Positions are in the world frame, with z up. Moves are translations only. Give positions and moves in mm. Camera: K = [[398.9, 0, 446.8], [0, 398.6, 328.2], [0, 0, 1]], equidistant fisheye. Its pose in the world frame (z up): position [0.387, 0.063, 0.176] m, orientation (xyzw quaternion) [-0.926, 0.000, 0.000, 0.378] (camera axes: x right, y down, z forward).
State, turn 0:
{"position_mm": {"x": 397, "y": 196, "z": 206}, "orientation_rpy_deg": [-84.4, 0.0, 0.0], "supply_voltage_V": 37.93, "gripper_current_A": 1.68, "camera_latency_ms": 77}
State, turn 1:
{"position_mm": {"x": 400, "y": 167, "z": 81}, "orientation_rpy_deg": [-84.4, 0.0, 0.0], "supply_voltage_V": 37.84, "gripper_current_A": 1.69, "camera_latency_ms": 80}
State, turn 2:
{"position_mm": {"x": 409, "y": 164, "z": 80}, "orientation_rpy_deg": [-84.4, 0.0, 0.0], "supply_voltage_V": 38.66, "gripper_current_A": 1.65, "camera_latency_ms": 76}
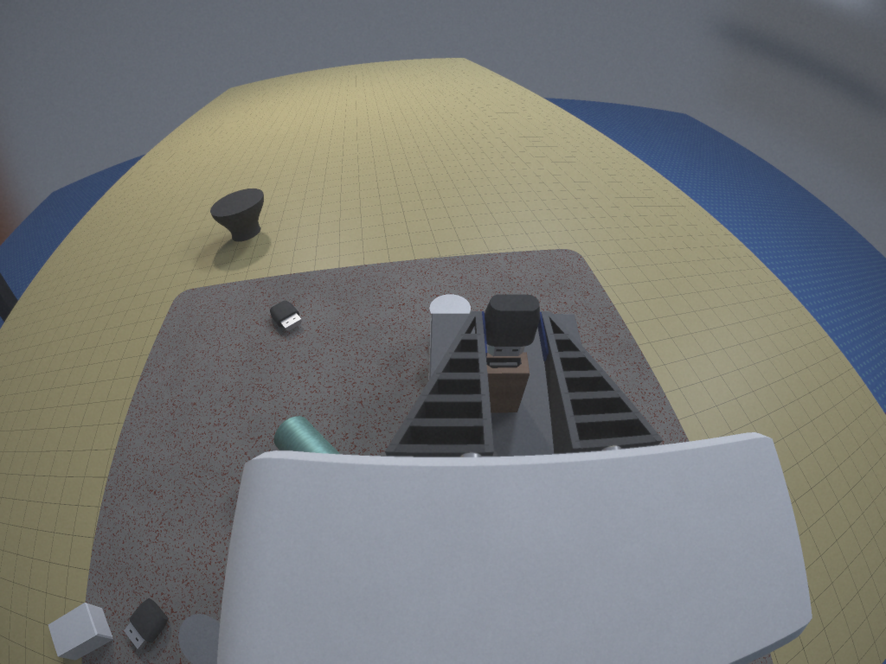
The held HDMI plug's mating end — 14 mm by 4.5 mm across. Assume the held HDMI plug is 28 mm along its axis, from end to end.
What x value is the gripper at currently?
409
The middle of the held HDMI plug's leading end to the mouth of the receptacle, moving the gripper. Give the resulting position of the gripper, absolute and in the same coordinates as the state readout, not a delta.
{"x": 409, "y": 165, "z": 73}
